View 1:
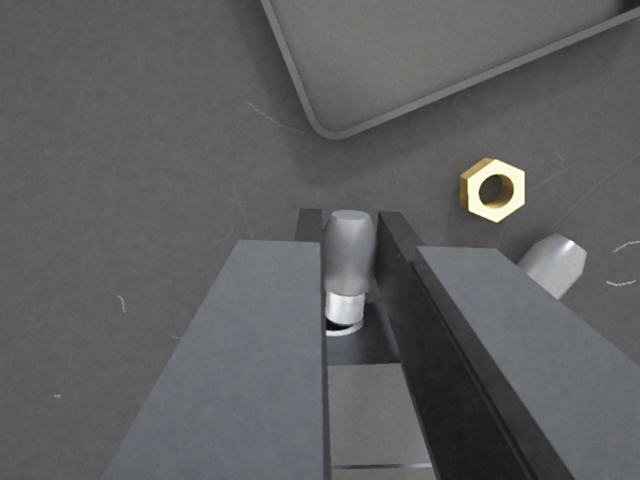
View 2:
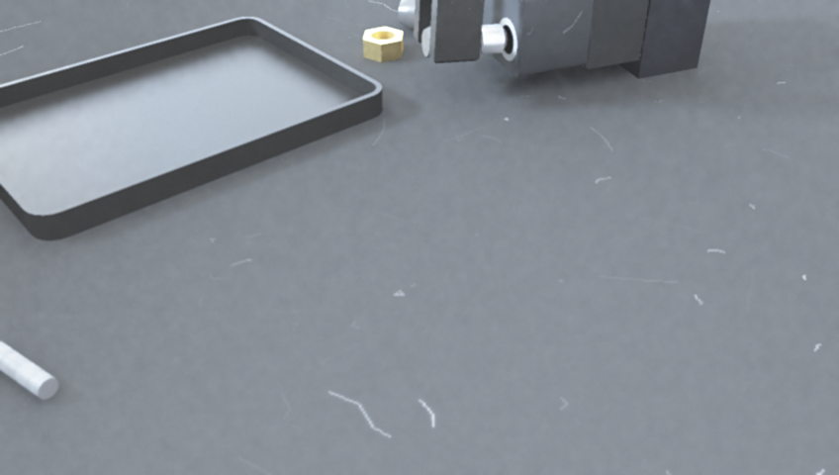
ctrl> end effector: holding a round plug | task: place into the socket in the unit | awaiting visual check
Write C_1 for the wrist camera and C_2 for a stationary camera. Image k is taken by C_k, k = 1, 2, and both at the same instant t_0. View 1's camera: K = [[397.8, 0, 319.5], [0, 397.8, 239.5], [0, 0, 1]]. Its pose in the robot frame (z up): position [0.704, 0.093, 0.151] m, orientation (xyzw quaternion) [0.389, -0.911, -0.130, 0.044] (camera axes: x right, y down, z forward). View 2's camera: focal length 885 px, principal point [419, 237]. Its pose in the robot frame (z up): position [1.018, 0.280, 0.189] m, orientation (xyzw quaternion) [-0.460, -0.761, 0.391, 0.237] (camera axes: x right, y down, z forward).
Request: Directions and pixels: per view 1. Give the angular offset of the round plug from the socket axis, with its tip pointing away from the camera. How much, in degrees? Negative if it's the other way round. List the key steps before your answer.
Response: If it were straight, the round plug would be seen about 63° from end-on
It's seen about 60° from end-on
Its back end leans 63 - 60 = 3° nearer to the camera, so its tip points further from the camera
Answer: 3
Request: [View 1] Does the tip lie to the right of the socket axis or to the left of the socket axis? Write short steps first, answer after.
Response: Tip at [343, 319], socket at [335, 321]
Gap along the axis ≈ 0.7 mm
Pushed straight in, it lands at [343, 320]
Its miss has a component of 8.5 px to the right
Scale that way ≈ 2.85 px/mm
Offset = 8.5 / 2.85 = 3.0 mm
Answer: Right
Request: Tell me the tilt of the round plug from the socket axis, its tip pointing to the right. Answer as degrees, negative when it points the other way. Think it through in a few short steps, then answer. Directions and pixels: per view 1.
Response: Tip at [343, 319]
30 mm back along its center line: [349, 238]
If it were straight, that would be at [340, 236]
The difference has a component of 8.7 px to the right
At about 3.05 px/mm, that's 8.7 / 3.05 = 2.9 mm
Its back end leans asin(2.9 / 30) = 6° that way, so its tip points to the left
Answer: -6
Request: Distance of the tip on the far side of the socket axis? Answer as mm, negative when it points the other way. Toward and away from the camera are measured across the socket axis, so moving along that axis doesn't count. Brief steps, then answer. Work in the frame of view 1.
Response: View 1: tip at [343, 319], socket at [335, 321]
View 2: tip at [503, 38], socket at [507, 39]
Let g be the gap along the axis, d the offset away from view 1's camera, and s the offset to the right in view 1
s ≈ 3.0 mm
In view 1 it looks 0.8 mm out along the axis: 0.89 g + 0.46 d - 0.01 s = 0.8
In view 2 it looks -0.8 mm across the axis (down is positive): 0.9 d - 0.43 s = -0.8
Solving: g = 0.7 mm, d = 0.5 mm
Answer: 0.5
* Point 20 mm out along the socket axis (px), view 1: [332, 267]
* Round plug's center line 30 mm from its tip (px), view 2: [442, 42]
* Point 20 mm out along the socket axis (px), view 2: [468, 45]
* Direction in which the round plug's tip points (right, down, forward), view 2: [0.96, -0.11, 0.26]
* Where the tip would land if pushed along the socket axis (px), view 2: [504, 38]
